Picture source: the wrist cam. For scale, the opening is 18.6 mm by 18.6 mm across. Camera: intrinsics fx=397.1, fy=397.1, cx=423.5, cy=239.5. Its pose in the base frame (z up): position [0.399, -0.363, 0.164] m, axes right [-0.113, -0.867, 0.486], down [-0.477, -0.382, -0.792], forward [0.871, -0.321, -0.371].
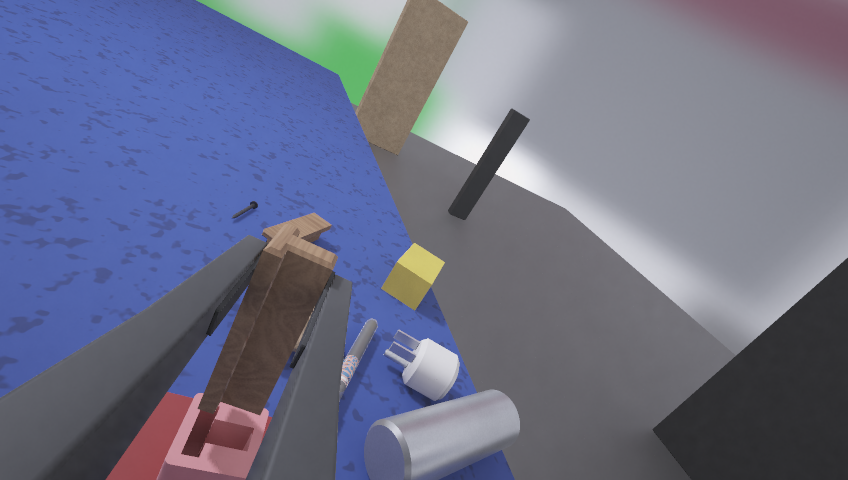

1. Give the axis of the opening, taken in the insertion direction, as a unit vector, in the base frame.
[0.00, 0.00, -1.00]
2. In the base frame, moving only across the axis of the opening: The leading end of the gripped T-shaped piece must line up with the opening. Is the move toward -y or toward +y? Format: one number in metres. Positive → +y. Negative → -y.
-0.0001
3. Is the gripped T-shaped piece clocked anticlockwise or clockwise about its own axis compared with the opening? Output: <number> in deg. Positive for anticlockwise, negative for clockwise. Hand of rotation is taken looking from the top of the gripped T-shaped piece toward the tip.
-7
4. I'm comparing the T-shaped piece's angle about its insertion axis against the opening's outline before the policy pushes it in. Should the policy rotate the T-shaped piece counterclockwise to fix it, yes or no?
Yes.
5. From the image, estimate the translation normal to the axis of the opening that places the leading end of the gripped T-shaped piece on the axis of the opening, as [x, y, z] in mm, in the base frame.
[-5.9, -0.1, 0.0]
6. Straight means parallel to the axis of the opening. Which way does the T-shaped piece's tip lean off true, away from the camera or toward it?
Toward
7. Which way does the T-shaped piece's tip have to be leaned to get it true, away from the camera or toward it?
Away
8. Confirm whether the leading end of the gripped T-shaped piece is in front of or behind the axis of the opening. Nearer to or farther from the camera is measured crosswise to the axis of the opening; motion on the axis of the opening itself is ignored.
behind
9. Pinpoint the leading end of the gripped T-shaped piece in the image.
(237, 398)
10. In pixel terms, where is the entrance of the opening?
(222, 433)
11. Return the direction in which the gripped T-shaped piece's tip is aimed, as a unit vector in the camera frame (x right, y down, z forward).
[-0.47, 0.81, 0.34]
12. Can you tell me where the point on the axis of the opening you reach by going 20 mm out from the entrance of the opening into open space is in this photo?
(241, 394)
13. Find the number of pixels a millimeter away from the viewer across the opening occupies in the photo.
2.9
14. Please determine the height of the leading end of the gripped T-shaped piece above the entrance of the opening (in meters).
0.0101
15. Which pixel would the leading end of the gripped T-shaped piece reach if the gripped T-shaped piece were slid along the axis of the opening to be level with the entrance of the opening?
(227, 417)
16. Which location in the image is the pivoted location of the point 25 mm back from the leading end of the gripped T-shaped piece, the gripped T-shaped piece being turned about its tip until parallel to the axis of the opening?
(262, 347)
